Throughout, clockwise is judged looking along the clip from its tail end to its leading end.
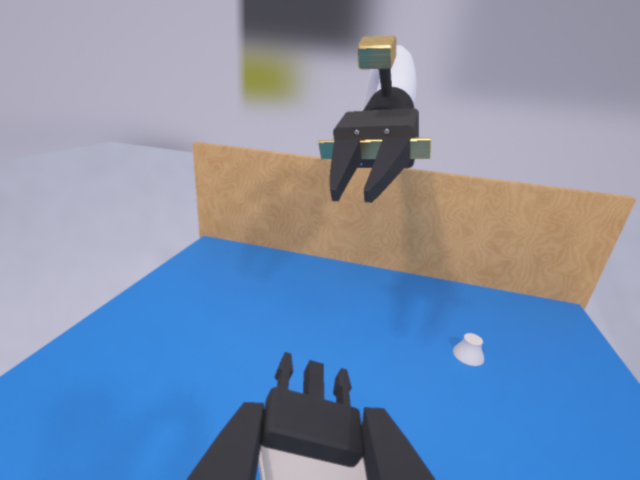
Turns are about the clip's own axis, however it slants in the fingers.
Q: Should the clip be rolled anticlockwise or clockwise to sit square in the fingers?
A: anticlockwise
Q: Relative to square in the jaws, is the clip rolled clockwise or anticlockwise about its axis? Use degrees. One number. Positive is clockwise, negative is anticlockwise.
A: +17
